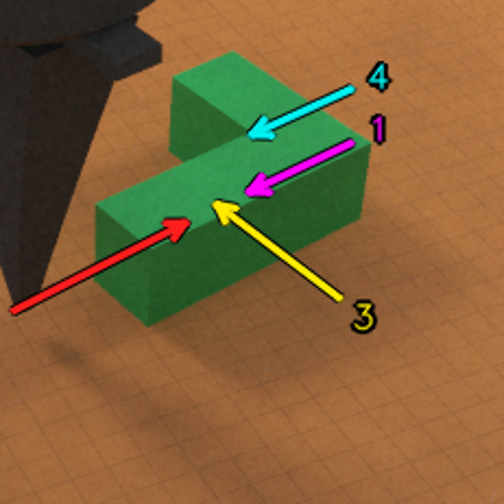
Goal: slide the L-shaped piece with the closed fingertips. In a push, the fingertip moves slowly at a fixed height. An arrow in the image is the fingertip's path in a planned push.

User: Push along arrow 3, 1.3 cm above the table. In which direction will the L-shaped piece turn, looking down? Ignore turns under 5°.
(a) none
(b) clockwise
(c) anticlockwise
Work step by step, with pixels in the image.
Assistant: The push goes from (339, 298) to (217, 204).
In the image, it goes mostly left.
The center of mass is at (235, 184). Projected to the push's height, it's at (234, 190).
The push's line passes below the center of mass.
Pushing left, below the center of mass, turns it clockwise.
Answer: b
